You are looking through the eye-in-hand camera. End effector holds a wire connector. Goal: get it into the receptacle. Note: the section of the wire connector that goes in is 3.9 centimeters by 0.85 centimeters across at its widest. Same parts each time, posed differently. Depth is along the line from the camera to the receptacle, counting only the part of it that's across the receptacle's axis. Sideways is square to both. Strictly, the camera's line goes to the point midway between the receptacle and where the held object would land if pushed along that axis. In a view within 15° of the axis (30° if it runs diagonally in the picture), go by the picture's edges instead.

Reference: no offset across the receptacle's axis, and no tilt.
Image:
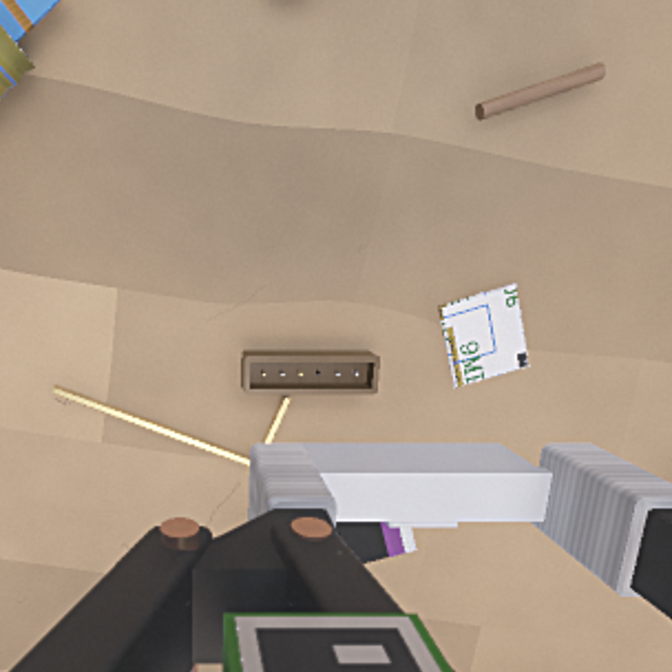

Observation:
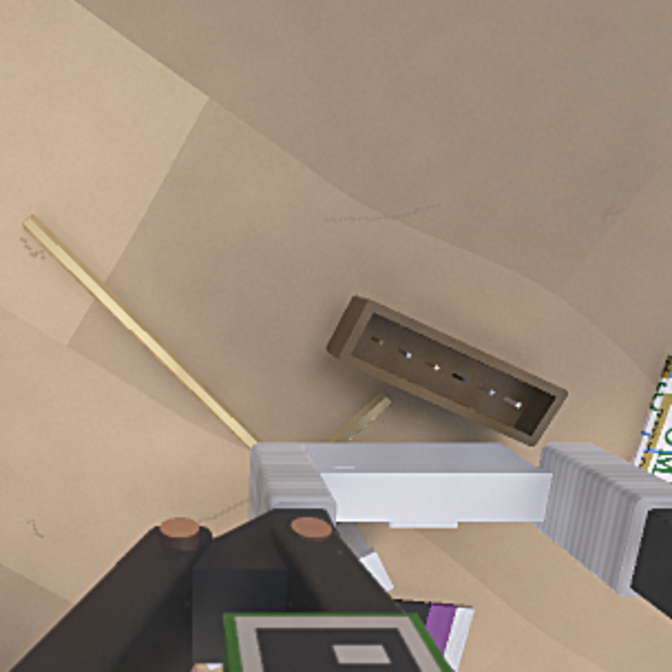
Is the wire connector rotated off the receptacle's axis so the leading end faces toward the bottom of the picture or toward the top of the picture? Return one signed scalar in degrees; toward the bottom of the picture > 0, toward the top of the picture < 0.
0
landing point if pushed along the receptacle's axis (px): (395, 463)
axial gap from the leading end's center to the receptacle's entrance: 0 mm

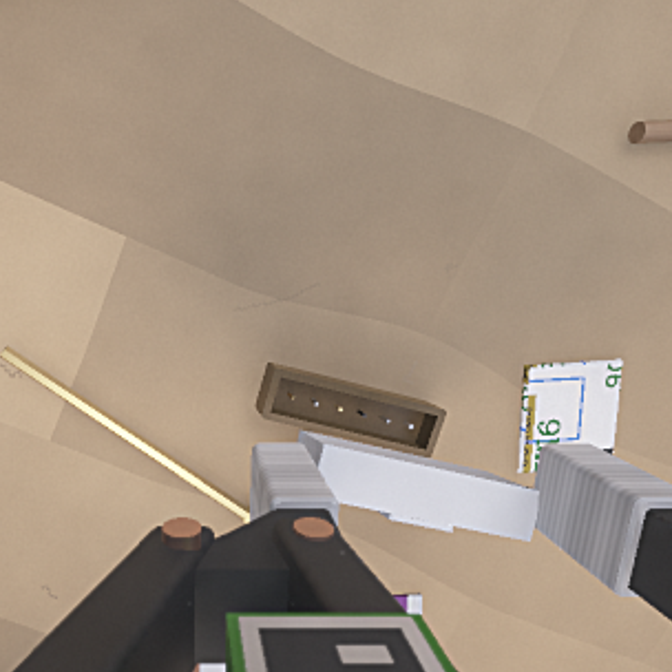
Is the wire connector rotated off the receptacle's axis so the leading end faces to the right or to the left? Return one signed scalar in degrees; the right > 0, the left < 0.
-4
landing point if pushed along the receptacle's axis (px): (346, 434)
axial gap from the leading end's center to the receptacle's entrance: 24 mm

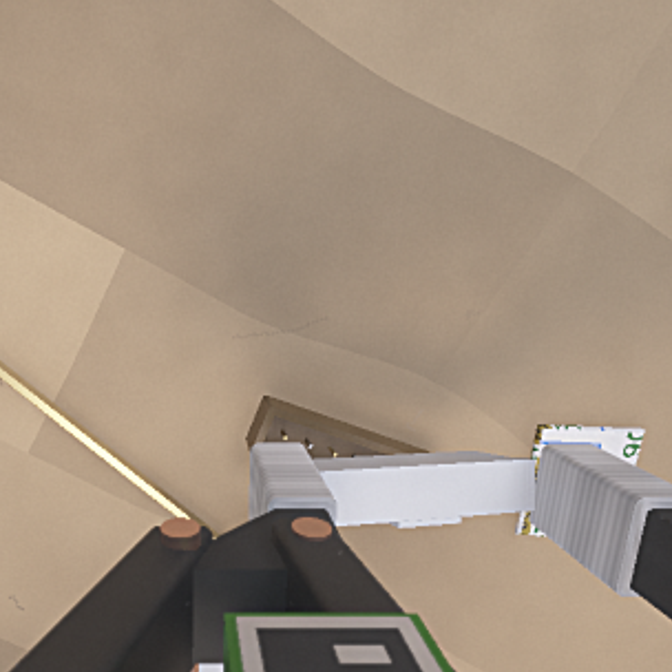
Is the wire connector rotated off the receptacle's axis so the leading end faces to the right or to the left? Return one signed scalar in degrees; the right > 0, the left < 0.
-11
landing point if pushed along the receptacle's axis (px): (359, 448)
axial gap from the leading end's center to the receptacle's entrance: 15 mm

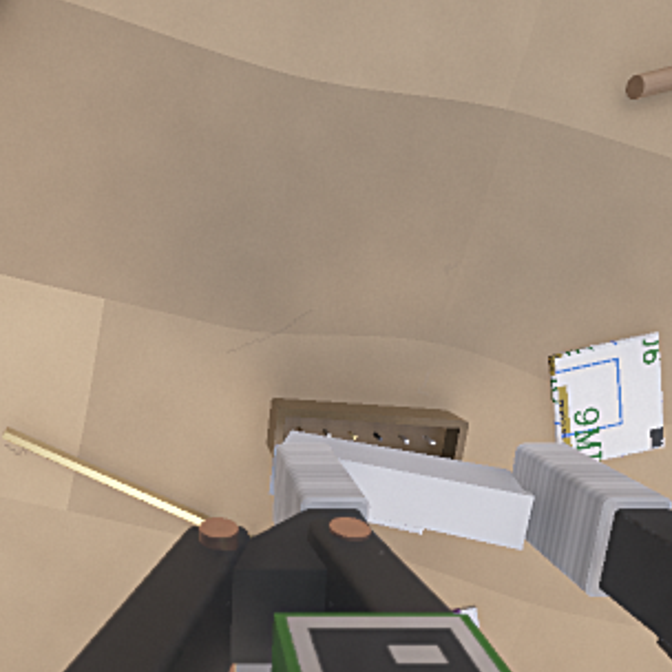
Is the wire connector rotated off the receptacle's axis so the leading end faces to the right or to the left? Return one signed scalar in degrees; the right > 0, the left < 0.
20
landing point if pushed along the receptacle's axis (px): (360, 440)
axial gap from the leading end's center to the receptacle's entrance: 18 mm

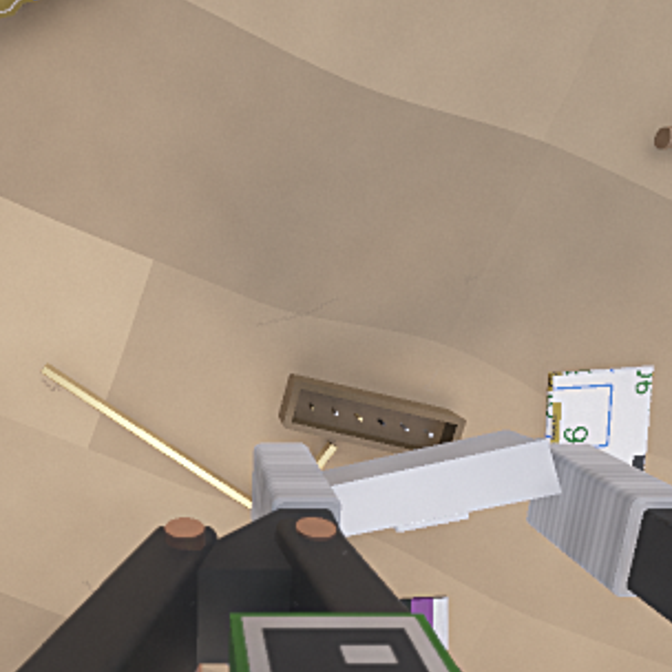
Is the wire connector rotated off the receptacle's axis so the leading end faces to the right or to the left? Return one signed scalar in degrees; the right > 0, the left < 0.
8
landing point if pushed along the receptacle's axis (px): (363, 430)
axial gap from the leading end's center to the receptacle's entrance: 29 mm

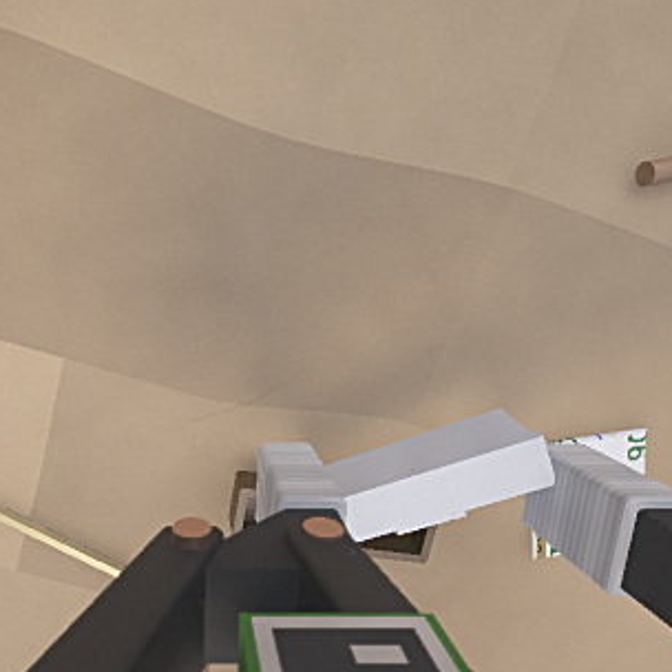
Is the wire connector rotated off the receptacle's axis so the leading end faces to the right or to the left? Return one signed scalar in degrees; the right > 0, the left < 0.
7
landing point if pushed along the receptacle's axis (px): (388, 448)
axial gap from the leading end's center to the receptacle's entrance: 6 mm

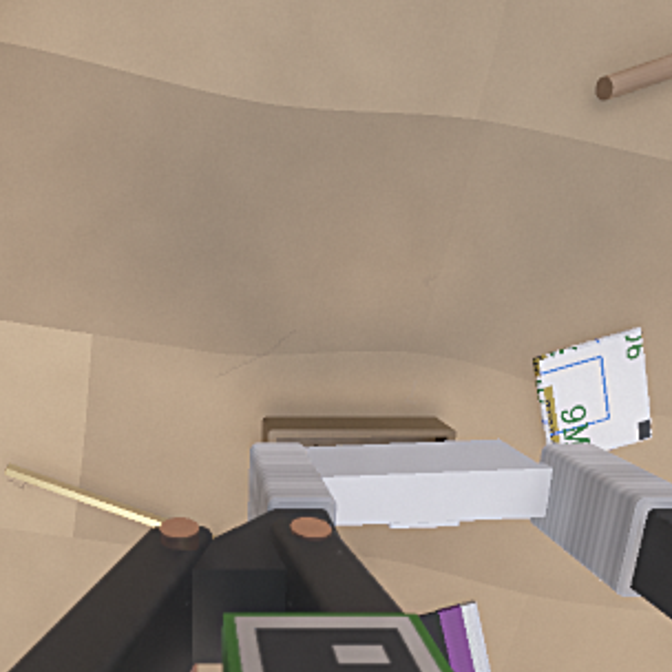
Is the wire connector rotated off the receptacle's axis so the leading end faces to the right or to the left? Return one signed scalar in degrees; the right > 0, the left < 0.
0
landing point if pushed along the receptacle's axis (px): (363, 430)
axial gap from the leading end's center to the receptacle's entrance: 19 mm
